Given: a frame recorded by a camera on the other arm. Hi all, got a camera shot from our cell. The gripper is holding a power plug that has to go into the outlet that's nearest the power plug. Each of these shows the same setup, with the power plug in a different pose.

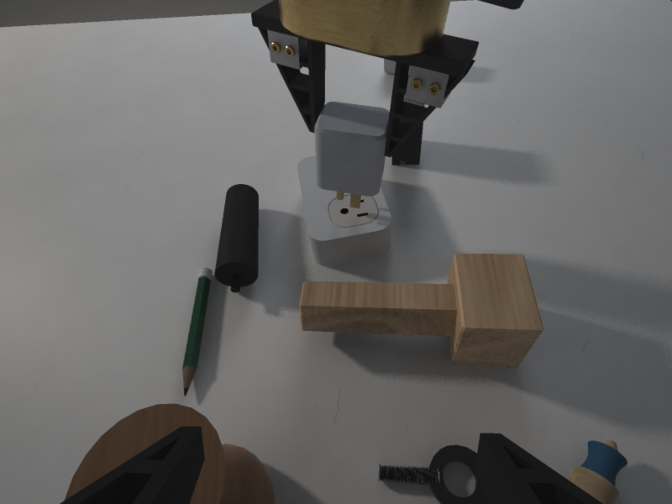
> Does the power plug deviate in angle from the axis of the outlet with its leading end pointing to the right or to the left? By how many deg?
6.6 deg left
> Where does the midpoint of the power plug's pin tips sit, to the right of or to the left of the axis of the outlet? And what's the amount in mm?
2 mm left
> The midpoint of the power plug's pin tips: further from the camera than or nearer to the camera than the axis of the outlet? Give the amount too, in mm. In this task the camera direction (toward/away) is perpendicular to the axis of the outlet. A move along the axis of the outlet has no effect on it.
0 mm
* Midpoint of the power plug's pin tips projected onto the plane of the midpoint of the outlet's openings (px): [349, 210]
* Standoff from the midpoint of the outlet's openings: 10 mm

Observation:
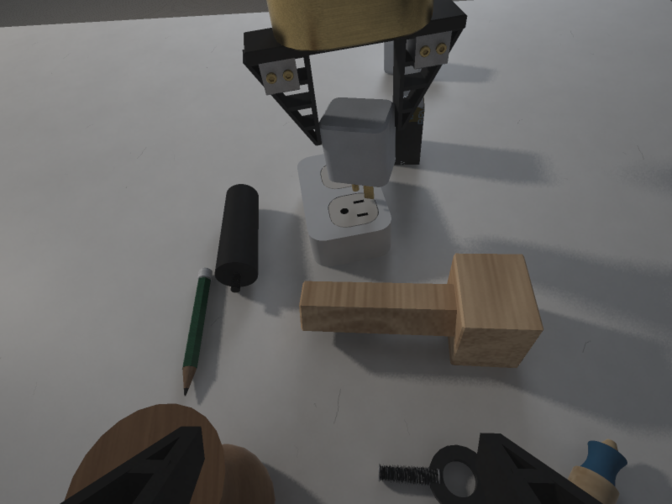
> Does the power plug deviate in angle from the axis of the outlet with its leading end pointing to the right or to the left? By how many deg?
2.2 deg right
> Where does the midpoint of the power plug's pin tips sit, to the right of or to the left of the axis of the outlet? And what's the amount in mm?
8 mm right
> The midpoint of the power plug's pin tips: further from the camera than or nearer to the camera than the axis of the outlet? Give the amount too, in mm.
10 mm further
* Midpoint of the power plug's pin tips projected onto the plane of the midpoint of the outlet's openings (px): [364, 198]
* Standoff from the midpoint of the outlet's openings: 7 mm
